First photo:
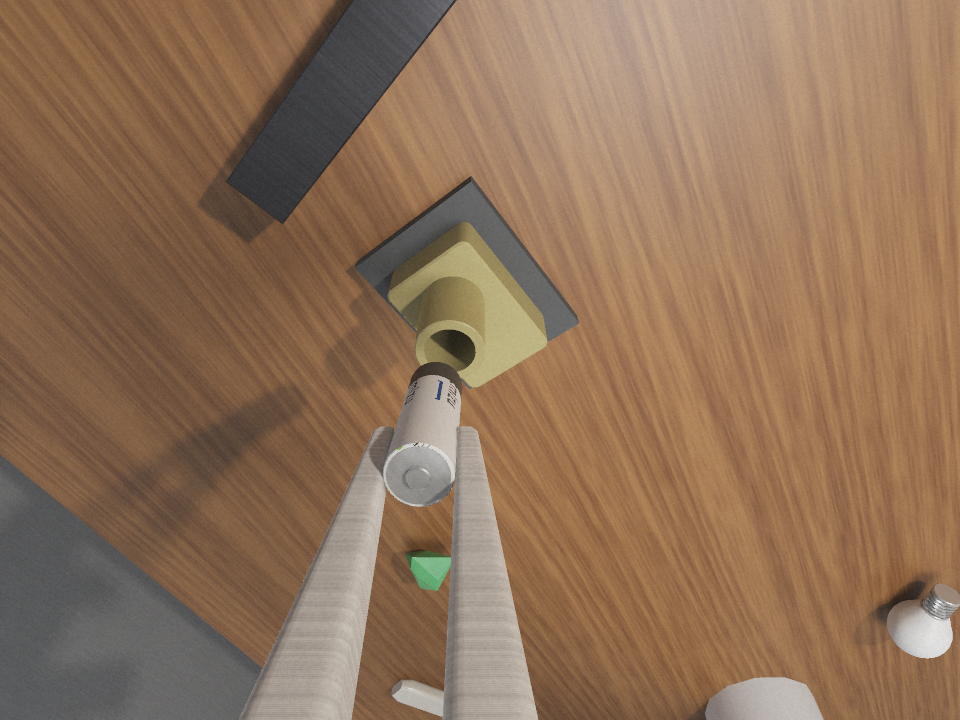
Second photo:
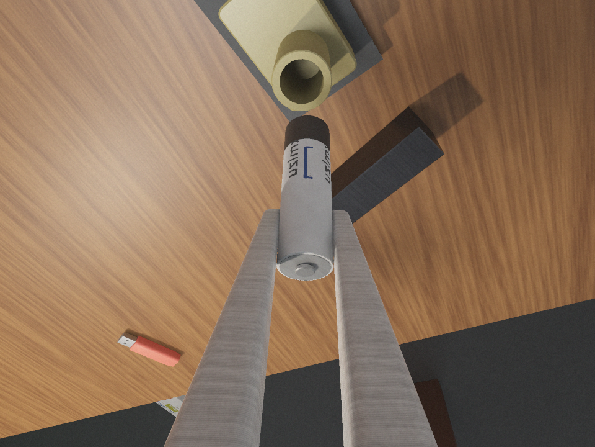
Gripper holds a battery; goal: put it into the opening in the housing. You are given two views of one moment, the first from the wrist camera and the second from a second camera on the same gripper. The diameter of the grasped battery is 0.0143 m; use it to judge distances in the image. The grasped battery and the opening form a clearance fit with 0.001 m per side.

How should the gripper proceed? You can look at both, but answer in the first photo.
Swing the battery's back end 16° away from the viewer, pivoting on its tip. Shift the battery 3.1 mm to the right and 6.5 mm away from the viewer. Then slide it straight in.
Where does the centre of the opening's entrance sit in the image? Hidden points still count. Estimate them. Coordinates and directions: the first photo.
x=449, y=351
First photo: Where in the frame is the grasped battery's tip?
x=436, y=386
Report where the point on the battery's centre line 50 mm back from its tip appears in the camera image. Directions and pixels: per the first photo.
x=418, y=476
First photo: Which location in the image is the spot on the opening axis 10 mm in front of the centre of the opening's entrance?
x=448, y=369
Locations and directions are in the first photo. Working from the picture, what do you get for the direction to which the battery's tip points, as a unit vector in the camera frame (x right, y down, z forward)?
[0.00, -0.32, 0.95]
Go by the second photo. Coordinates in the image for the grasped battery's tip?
x=307, y=132
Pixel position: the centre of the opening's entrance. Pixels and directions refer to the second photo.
x=301, y=82
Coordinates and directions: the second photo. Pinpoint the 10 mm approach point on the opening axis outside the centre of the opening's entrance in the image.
x=301, y=92
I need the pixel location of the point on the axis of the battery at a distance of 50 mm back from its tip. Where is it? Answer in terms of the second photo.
x=305, y=268
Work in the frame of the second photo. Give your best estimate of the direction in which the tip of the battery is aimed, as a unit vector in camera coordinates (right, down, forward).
[0.03, -0.81, 0.58]
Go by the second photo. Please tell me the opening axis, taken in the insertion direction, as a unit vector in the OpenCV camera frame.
[0.03, -0.63, 0.78]
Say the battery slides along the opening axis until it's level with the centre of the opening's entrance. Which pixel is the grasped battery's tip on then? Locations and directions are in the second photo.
x=308, y=100
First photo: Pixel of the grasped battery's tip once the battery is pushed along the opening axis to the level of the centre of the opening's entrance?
x=441, y=333
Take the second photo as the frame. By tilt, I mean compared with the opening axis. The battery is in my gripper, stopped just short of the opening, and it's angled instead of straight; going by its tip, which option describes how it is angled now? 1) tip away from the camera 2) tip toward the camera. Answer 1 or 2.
2
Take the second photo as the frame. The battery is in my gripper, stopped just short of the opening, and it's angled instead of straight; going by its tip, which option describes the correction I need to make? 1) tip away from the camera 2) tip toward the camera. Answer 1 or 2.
1
